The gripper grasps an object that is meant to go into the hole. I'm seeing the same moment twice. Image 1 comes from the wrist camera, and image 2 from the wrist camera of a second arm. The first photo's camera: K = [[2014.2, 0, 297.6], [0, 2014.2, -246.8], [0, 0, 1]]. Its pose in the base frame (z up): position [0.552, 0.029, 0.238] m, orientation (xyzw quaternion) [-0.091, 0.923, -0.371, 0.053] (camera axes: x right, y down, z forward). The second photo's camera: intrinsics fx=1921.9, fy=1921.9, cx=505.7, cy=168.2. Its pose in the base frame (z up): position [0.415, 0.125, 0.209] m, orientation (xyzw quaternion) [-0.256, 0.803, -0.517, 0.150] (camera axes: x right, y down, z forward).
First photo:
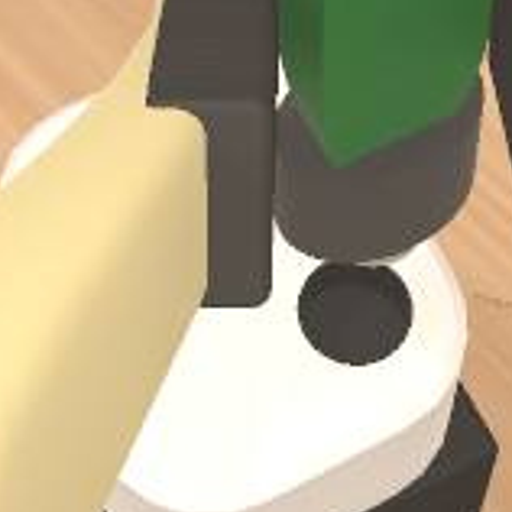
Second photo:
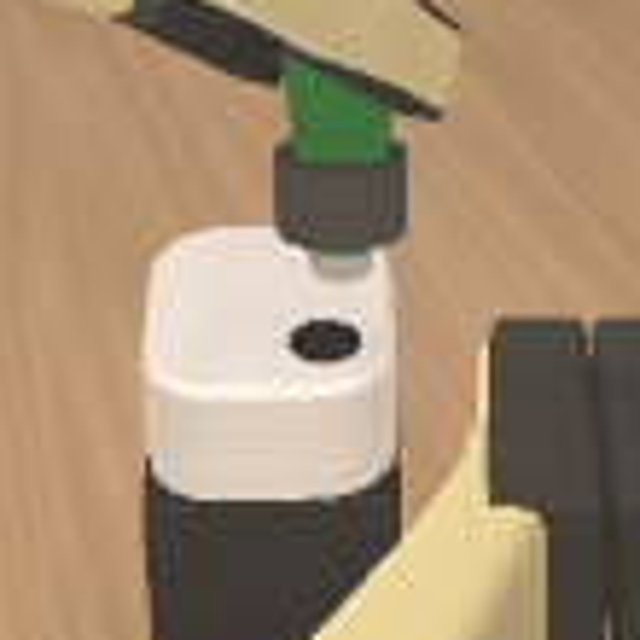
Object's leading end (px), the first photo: [373, 222]
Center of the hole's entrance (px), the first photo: [355, 309]
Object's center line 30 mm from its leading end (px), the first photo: [382, 34]
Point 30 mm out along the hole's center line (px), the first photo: [372, 160]
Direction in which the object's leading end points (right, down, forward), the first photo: [0.00, 0.66, 0.75]
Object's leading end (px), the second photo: [341, 267]
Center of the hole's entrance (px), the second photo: [324, 341]
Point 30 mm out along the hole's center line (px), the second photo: [321, 164]
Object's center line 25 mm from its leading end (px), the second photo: [340, 110]
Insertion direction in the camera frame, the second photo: [-0.04, 0.85, 0.52]
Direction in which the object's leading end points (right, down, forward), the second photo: [-0.03, 0.89, 0.46]
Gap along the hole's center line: 11.2 mm
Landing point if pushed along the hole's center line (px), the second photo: [342, 330]
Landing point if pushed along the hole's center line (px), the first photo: [367, 274]
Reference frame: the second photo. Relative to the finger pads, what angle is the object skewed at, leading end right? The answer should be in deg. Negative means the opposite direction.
0
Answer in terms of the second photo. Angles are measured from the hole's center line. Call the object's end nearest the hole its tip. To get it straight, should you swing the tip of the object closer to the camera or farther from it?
farther
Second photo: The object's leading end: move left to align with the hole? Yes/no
Yes
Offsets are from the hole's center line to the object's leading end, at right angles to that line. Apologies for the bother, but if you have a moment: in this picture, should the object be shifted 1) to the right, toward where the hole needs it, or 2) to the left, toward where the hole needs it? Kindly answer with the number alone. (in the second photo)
2
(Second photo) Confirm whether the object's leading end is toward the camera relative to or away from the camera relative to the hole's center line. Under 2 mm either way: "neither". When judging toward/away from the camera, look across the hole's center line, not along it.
Away
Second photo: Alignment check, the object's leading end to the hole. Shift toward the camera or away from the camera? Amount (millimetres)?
Toward, 2.5 mm
